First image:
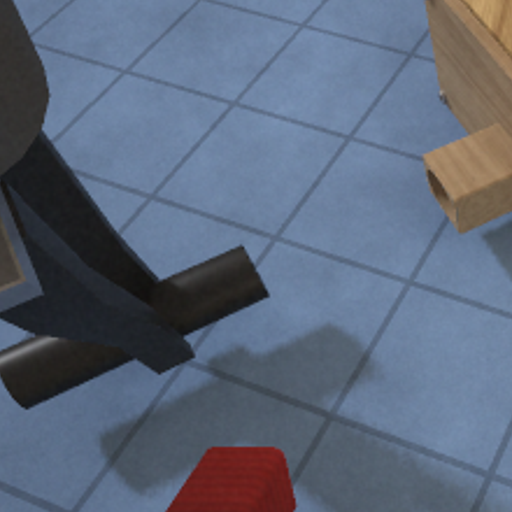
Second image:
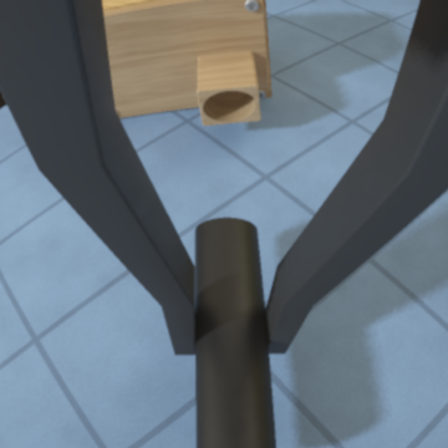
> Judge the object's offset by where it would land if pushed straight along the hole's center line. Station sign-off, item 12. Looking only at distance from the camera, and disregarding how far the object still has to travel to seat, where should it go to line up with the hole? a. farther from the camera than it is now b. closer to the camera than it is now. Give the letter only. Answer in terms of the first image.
b
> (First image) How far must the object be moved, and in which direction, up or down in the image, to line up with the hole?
2.1 mm down
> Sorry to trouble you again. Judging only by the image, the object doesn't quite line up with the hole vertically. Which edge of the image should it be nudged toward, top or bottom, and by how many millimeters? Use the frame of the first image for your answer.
Bottom, 2.1 mm
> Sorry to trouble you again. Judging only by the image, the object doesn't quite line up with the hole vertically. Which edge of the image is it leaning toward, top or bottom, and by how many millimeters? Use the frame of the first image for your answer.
Top, 2.1 mm
